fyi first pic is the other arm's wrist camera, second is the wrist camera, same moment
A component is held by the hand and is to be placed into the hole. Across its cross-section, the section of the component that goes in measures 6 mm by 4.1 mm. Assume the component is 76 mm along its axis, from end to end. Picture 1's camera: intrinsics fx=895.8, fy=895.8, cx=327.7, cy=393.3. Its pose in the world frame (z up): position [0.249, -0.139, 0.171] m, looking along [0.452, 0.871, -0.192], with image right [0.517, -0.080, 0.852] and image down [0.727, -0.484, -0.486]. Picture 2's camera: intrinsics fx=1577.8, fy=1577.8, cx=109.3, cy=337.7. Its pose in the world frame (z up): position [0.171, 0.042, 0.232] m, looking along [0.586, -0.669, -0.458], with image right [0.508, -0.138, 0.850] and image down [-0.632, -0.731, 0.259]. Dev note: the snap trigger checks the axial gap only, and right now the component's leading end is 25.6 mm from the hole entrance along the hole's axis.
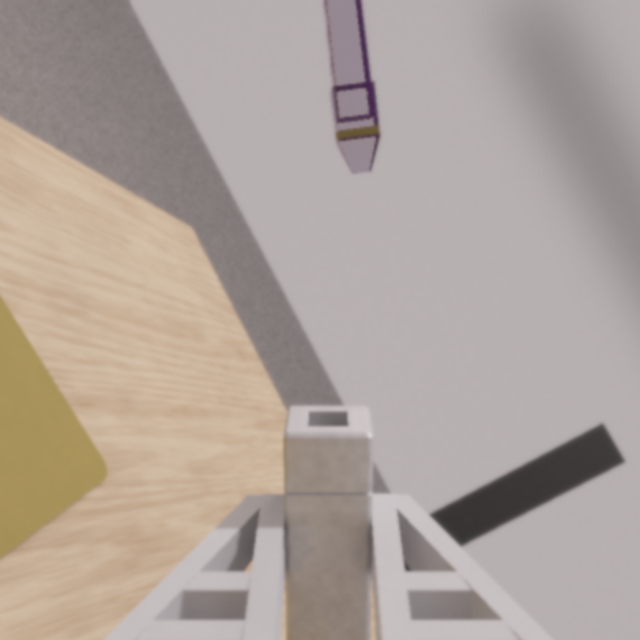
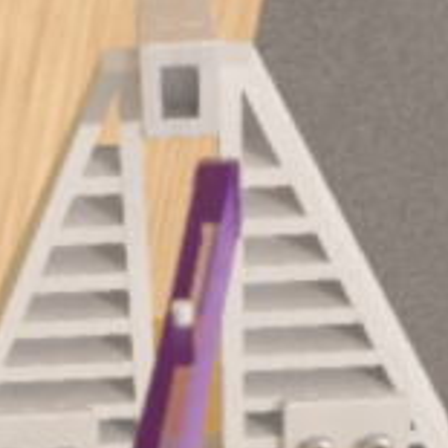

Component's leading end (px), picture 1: [361, 172]
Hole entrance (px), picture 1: [328, 418]
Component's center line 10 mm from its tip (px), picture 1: [349, 68]
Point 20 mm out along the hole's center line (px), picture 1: [328, 229]
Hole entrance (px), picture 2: [180, 92]
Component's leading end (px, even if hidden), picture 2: [222, 177]
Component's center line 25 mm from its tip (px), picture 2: [200, 286]
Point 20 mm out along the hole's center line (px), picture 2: [186, 158]
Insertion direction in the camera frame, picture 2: [0.01, -0.47, 0.88]
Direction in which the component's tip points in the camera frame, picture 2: [0.14, -0.45, 0.88]
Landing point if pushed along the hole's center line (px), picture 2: [210, 90]
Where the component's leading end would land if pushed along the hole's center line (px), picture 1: [359, 418]

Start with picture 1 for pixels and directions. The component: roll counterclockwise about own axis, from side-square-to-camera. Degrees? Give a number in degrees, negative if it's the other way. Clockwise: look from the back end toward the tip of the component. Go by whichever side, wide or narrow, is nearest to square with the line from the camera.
3.9

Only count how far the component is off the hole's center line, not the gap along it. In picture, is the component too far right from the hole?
Yes

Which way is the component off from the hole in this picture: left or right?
right

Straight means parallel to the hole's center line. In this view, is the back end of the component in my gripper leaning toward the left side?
Yes

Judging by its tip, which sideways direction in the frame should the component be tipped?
Left

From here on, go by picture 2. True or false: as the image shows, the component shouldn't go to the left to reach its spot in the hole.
False

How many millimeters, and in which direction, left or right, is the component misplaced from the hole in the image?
3.3 mm, right
